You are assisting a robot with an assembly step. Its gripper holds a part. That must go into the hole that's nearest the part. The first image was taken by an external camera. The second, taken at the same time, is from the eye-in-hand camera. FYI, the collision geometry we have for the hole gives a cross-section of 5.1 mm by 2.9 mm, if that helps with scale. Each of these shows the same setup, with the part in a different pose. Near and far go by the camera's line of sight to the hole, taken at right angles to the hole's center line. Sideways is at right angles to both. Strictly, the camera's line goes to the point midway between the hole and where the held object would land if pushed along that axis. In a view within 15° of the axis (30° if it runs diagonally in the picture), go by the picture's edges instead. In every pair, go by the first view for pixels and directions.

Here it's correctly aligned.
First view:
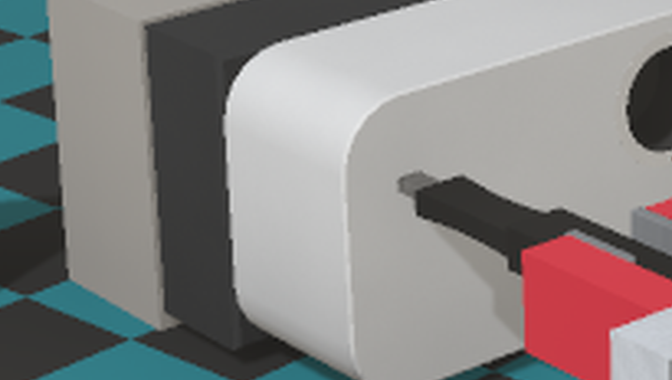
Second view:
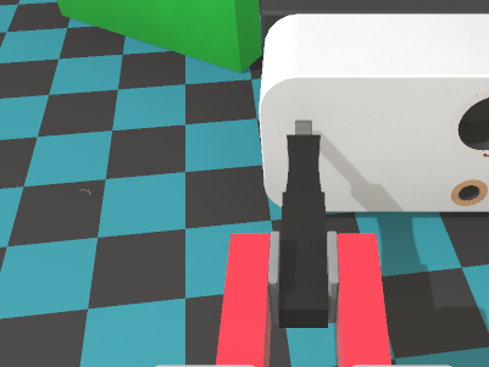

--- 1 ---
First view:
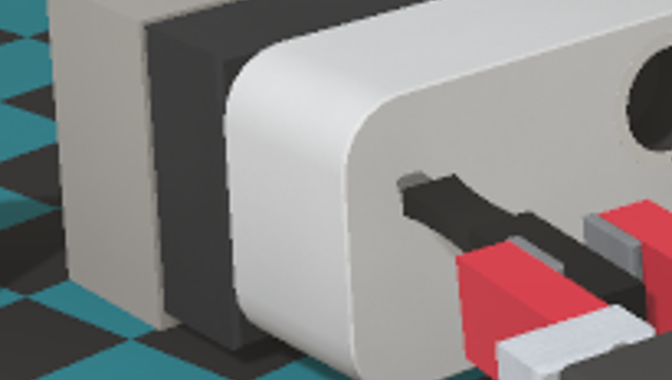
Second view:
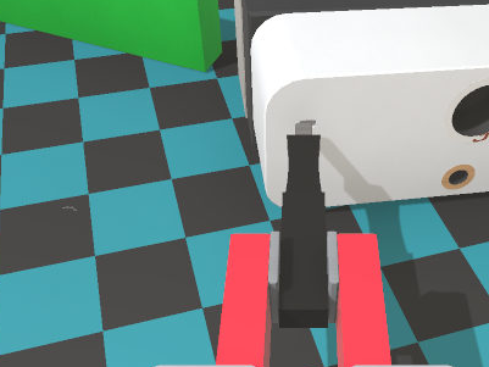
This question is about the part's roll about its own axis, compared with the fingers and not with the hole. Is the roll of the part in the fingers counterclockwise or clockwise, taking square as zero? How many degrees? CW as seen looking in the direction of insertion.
0 degrees

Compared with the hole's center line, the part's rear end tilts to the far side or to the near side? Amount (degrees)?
9 degrees to the near side

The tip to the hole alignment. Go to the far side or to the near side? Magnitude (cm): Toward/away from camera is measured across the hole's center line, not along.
0.2 cm to the far side

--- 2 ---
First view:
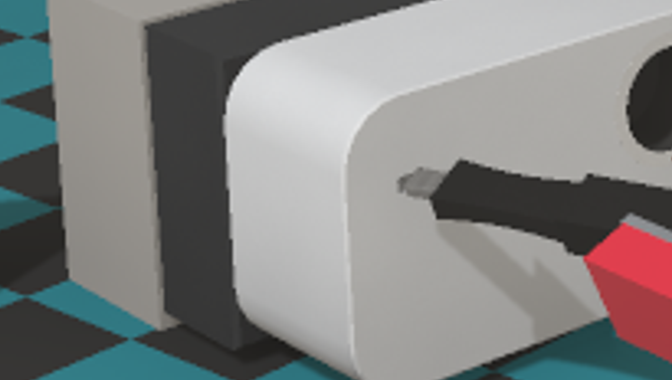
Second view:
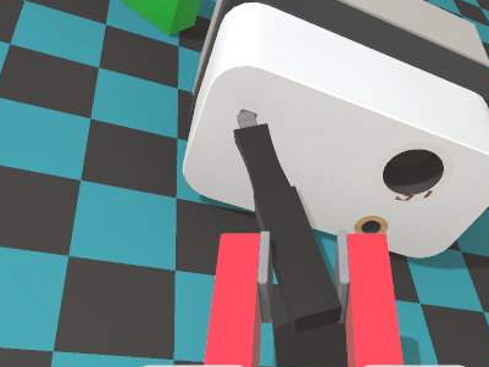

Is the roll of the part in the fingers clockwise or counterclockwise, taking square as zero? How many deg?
1 degree clockwise

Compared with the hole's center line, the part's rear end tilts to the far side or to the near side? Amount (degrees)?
15 degrees to the far side

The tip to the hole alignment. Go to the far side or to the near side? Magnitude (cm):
0.2 cm to the far side

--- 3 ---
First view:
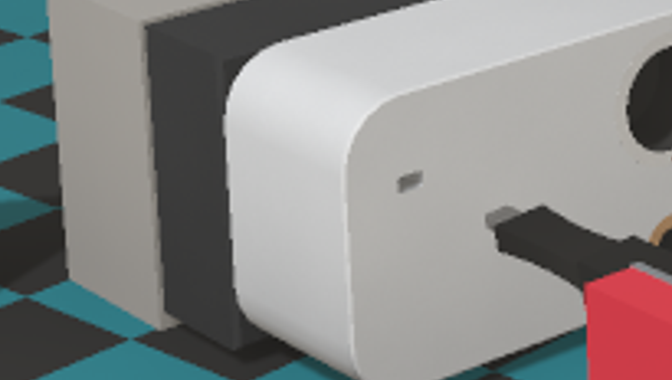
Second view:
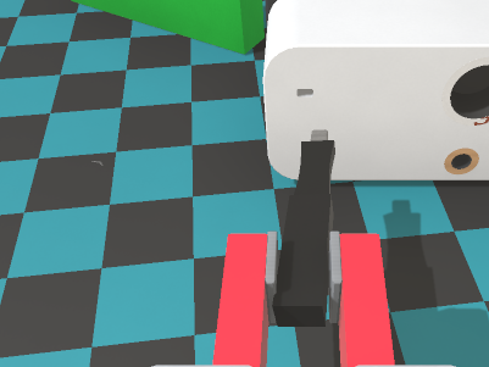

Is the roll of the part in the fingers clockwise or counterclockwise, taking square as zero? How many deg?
7 degrees counterclockwise

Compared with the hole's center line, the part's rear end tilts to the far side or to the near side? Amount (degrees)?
6 degrees to the near side

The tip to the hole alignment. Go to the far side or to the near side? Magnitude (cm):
0.5 cm to the near side

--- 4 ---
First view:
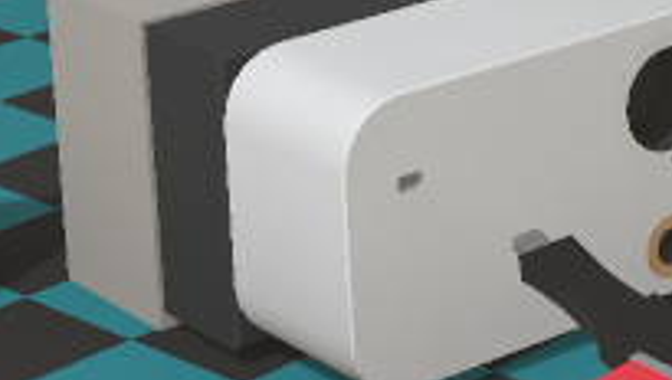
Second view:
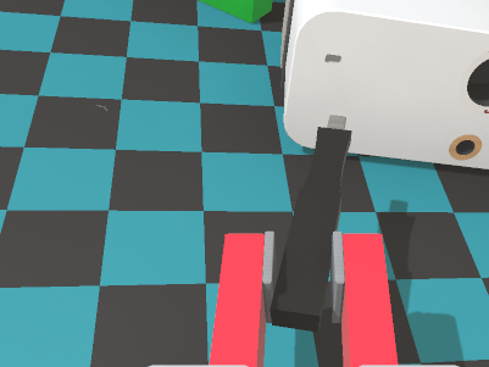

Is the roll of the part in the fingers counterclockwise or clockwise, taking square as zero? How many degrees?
0 degrees

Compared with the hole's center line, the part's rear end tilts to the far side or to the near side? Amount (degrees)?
5 degrees to the near side

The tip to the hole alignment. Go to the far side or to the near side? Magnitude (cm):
0.1 cm to the near side
